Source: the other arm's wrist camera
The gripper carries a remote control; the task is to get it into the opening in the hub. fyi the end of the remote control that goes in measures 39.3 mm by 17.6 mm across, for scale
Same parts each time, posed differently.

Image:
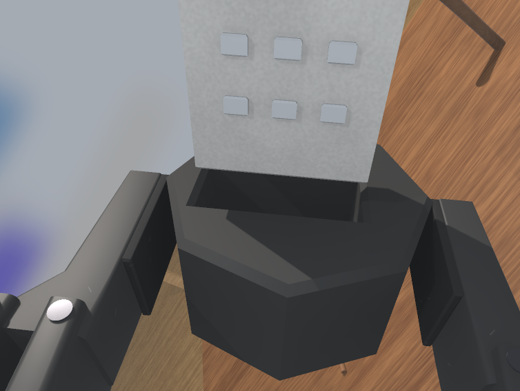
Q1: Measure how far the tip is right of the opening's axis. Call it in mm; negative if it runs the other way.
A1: 0.0

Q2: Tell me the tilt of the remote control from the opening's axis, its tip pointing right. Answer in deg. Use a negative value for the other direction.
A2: 0
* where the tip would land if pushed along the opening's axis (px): [281, 185]
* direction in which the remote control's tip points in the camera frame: [-0.04, 0.77, 0.64]

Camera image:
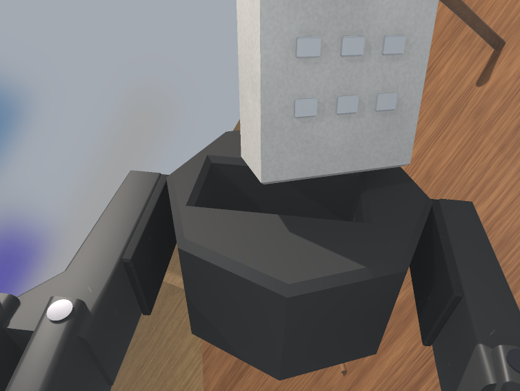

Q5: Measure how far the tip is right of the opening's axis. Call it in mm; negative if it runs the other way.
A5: 10.3

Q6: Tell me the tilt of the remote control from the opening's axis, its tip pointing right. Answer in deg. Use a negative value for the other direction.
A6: 3
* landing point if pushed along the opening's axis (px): [321, 180]
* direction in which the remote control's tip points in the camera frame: [-0.01, 0.89, 0.46]

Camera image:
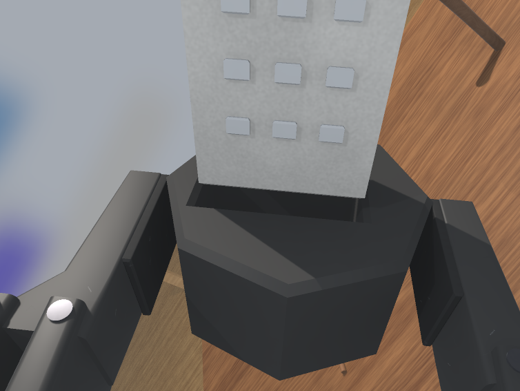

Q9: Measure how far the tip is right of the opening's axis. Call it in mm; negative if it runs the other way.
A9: 0.3

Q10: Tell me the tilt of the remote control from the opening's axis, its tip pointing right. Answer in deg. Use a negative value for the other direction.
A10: 0
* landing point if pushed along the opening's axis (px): [282, 185]
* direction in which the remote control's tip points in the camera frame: [-0.04, 0.77, 0.64]

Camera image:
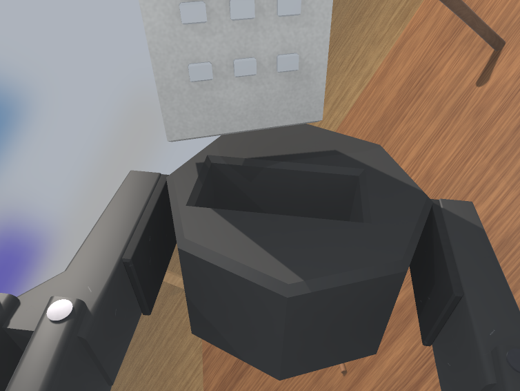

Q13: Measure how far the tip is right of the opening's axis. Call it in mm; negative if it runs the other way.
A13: -11.0

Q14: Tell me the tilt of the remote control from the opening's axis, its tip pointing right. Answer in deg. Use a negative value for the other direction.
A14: 2
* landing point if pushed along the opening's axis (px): [241, 155]
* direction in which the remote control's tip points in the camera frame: [0.00, 0.75, 0.66]

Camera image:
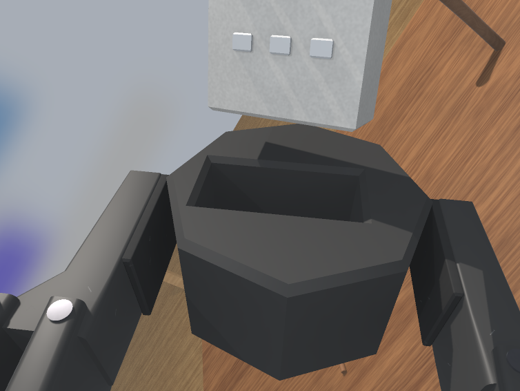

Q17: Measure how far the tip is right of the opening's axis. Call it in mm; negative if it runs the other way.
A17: 1.0

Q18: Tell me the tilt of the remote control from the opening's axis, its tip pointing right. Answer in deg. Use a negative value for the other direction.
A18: -1
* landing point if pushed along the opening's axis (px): [287, 160]
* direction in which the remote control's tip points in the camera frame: [-0.07, 0.92, 0.38]

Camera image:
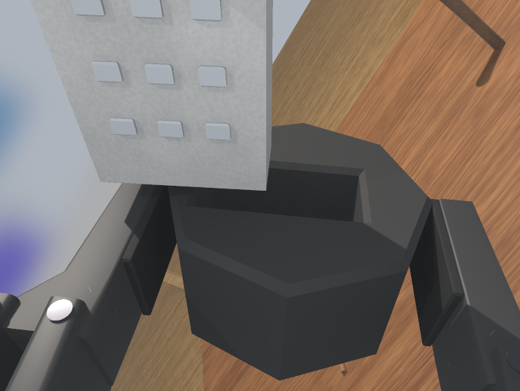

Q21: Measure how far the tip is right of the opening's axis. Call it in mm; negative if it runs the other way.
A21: -22.9

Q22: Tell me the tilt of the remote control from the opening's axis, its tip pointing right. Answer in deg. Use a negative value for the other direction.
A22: 2
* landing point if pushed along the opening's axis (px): [192, 181]
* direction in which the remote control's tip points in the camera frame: [-0.02, 0.70, 0.71]

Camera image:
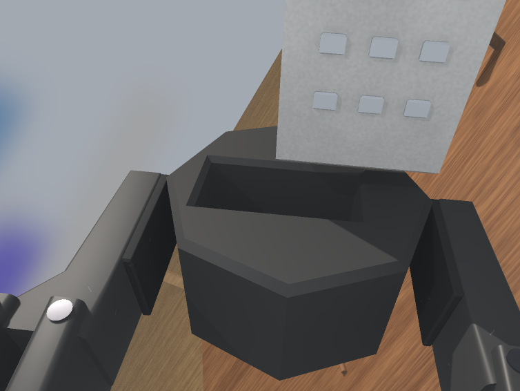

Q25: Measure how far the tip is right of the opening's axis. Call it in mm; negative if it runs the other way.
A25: 17.2

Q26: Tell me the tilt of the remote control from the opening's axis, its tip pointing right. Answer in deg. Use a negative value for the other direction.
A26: -1
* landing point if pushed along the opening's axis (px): [348, 175]
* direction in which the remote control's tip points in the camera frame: [-0.05, 0.75, 0.65]

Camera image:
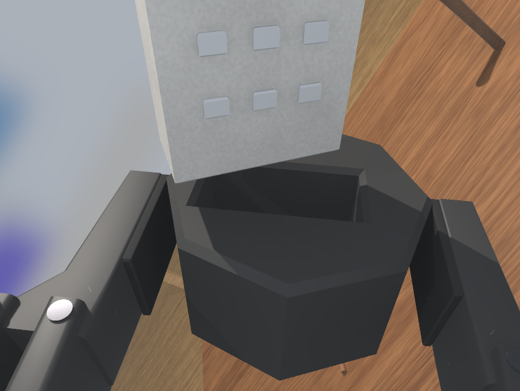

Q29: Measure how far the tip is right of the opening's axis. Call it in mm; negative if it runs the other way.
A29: -8.3

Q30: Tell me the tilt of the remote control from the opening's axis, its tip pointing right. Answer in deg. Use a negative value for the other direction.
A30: 0
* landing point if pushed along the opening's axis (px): [249, 184]
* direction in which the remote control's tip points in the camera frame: [-0.04, 0.74, 0.67]
